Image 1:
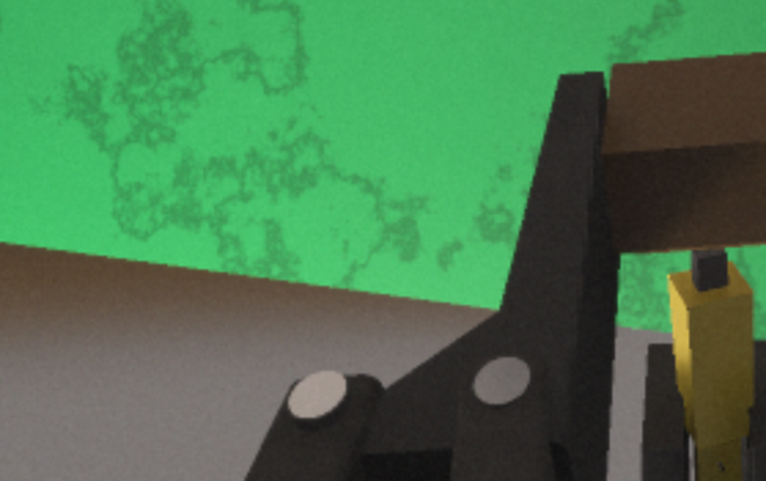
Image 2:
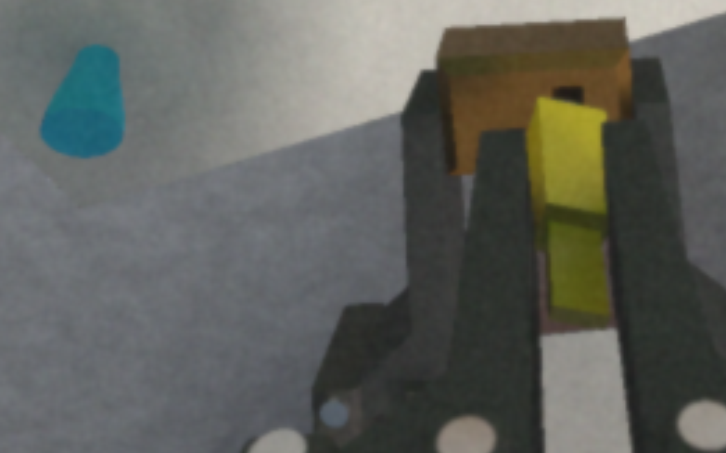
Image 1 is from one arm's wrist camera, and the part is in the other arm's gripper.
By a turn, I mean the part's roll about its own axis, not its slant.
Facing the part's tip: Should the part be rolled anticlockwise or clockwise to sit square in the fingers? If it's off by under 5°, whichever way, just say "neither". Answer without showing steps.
clockwise
